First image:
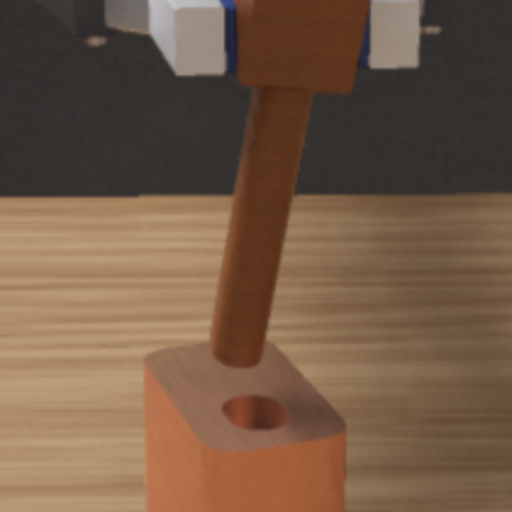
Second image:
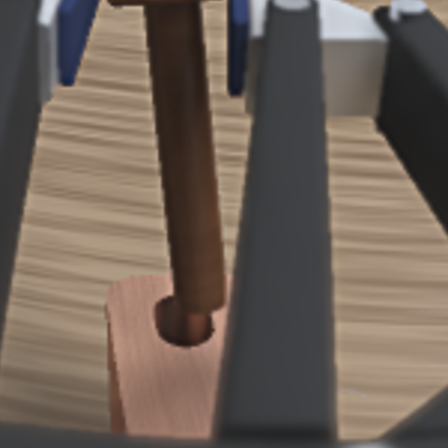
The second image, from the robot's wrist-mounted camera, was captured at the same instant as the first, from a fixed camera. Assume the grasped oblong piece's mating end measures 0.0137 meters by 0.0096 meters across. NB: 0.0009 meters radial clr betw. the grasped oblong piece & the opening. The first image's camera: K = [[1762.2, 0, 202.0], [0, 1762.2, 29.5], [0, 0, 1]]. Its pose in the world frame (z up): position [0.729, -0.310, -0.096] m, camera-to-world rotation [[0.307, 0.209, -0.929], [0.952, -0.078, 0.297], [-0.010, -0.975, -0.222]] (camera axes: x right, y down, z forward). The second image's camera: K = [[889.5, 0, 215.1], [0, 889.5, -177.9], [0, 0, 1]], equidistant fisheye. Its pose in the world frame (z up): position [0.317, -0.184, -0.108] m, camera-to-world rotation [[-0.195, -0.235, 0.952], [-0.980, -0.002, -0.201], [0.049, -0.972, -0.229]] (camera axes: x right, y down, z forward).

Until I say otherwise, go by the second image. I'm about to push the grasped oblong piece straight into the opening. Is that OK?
Not yet. Swing the grasped oblong piece's top 8° right and 13° towards the camera, pivoting on its tip. Roll it 12° counterclockwise, as seen from its top. Shift the grasped oblong piece 3.2 mm left and 4.6 mm away from the camera. Then slide it straight in.

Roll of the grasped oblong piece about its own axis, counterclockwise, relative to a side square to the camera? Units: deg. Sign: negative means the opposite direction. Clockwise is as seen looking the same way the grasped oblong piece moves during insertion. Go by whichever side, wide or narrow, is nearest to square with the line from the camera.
-5
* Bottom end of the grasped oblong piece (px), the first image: (235, 346)
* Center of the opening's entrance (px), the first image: (255, 412)
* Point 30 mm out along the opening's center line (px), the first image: (255, 259)
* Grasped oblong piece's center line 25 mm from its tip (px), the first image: (256, 232)
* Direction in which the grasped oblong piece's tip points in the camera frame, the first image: [-0.14, 0.90, 0.42]
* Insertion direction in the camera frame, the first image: [0.01, 0.97, 0.22]
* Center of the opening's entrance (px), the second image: (183, 319)
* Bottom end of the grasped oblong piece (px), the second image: (201, 296)
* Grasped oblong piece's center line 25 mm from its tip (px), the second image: (189, 176)
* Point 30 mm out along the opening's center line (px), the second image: (188, 204)
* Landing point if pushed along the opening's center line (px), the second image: (199, 336)
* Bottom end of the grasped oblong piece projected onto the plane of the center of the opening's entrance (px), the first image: (235, 403)

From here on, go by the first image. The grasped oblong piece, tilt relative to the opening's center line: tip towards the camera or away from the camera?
Away

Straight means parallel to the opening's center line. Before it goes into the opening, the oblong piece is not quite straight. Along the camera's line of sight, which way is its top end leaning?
Toward the camera
